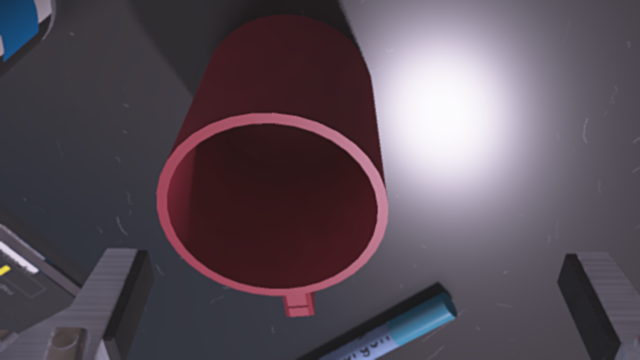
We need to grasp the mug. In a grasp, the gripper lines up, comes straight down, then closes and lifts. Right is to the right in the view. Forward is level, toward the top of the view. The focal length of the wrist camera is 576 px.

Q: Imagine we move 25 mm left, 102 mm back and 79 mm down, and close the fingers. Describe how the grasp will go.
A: It's held firmly, and lifts cleanly.

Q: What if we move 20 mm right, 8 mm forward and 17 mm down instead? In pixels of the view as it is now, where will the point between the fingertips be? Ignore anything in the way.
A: [434, 194]

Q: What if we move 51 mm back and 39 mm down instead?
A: [345, 294]
